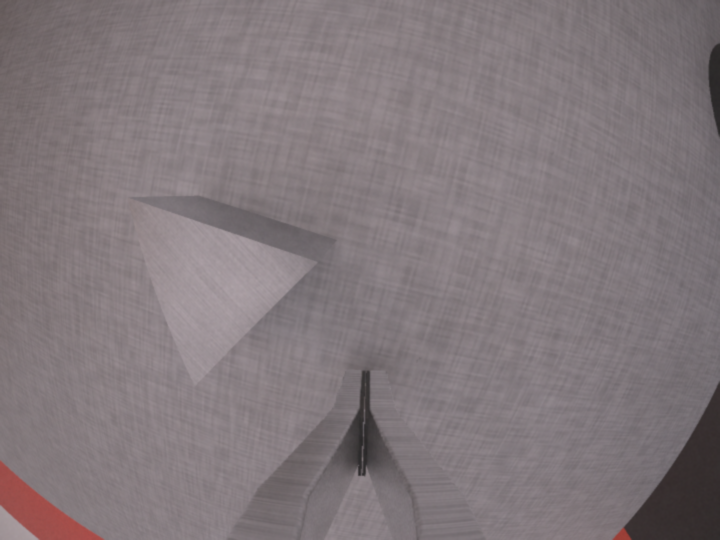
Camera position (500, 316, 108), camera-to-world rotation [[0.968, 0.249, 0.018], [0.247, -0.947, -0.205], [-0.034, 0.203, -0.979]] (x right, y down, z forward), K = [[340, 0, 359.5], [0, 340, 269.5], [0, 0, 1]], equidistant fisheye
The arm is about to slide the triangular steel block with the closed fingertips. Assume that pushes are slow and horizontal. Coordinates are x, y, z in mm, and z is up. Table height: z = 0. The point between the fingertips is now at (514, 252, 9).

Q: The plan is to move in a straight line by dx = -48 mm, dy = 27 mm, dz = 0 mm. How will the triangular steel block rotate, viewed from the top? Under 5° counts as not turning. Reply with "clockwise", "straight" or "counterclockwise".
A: clockwise
